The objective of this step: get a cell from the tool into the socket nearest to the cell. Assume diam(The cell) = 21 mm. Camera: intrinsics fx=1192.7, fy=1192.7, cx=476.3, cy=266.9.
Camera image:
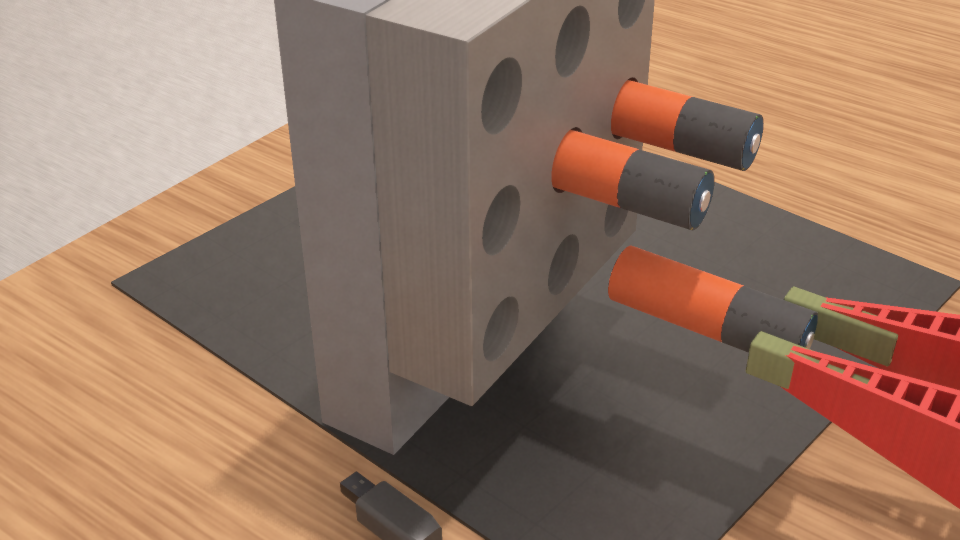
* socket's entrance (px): (563, 264)
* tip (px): (621, 272)
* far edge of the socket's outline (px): (575, 268)
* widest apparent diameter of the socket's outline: 64 px
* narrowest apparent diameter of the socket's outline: 24 px
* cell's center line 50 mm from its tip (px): (750, 320)
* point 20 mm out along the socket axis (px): (611, 281)
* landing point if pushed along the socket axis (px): (564, 253)
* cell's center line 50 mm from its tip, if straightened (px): (752, 317)
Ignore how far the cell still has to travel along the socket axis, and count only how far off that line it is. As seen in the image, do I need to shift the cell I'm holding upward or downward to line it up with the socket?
downward
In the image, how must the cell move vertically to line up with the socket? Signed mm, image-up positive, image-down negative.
-4.1 mm
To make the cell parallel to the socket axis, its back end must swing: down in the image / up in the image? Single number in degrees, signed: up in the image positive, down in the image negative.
2
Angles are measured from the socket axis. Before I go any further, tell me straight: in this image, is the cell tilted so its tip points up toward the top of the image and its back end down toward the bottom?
Yes
